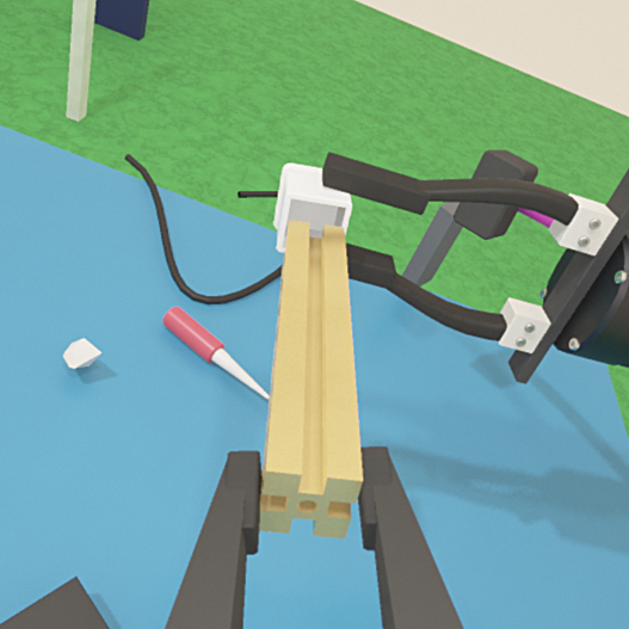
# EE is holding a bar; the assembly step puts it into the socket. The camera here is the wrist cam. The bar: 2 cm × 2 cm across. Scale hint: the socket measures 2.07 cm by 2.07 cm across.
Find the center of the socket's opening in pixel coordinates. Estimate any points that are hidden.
(313, 228)

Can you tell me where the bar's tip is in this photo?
(312, 247)

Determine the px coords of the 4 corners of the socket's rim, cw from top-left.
(290, 198), (346, 207), (335, 256), (281, 248)

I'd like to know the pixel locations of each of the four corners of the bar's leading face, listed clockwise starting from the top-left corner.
(289, 219), (344, 227), (334, 274), (282, 267)

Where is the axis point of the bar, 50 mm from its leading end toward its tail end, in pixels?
(311, 329)

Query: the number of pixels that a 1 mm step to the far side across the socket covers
2.4

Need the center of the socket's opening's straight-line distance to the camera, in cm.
22.8 cm

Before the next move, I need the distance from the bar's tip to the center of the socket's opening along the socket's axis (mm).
8 mm

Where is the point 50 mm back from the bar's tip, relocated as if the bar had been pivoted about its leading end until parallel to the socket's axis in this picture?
(316, 327)

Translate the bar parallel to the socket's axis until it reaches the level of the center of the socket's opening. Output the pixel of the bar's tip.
(312, 238)

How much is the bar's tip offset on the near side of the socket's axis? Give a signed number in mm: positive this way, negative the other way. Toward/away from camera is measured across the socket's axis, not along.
-4

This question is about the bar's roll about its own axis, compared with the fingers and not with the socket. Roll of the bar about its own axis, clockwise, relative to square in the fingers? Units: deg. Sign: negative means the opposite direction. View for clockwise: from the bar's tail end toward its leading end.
9

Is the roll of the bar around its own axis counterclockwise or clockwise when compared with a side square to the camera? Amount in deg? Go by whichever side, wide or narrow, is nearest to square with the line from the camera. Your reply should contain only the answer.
Clockwise, 8°

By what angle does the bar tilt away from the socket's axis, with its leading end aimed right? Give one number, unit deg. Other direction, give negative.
2

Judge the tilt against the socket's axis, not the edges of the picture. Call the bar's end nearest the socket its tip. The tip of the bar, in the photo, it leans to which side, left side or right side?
right
